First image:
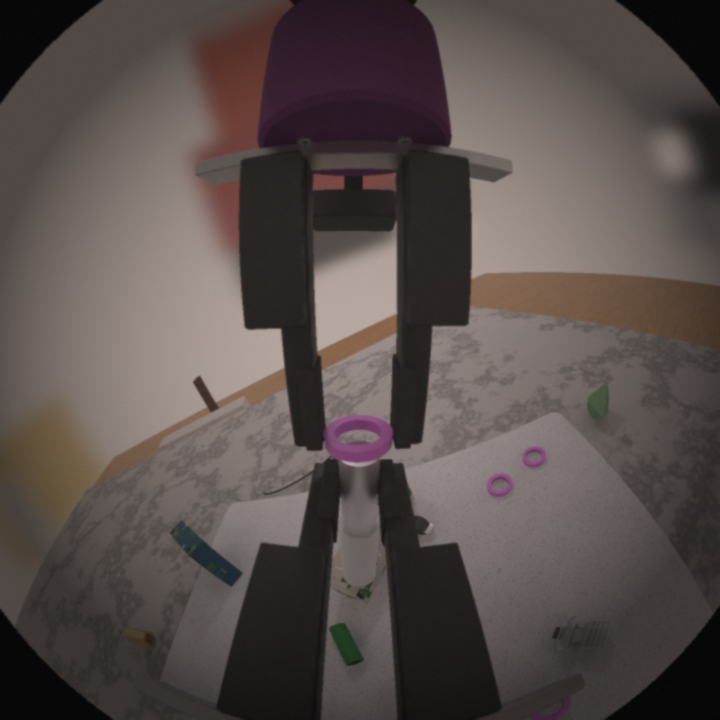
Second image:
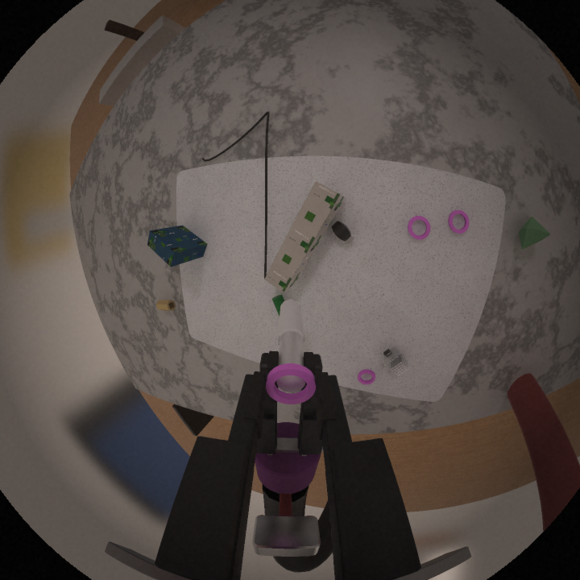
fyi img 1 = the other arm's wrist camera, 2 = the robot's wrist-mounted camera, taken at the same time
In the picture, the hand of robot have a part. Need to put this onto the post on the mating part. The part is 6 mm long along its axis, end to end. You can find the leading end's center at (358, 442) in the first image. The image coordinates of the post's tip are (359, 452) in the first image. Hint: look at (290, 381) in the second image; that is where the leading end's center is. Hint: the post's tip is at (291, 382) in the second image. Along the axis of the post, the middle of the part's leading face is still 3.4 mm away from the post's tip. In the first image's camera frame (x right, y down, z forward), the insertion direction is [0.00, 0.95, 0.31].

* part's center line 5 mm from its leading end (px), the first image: (358, 432)
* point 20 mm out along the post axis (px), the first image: (359, 414)
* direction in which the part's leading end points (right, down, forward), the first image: [0.03, 0.96, 0.29]
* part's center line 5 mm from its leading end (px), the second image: (290, 387)
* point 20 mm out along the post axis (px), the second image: (291, 405)
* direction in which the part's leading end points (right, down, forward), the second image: [0.03, -0.29, 0.96]
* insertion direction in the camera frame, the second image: [0.00, -0.31, 0.95]
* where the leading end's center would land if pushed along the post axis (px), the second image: (290, 378)
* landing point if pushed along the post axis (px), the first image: (358, 448)
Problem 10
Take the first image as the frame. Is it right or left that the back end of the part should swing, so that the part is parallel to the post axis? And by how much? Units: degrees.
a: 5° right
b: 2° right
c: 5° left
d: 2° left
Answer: b
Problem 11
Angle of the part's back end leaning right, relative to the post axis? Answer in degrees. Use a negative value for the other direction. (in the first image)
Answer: -2
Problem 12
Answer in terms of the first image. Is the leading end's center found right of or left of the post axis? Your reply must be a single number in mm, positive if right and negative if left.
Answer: -0.3
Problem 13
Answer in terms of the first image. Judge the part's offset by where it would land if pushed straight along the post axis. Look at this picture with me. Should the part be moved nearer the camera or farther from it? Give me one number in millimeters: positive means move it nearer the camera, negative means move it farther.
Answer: +3.6 mm
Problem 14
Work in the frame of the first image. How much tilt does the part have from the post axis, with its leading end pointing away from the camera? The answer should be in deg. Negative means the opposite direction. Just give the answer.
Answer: -1
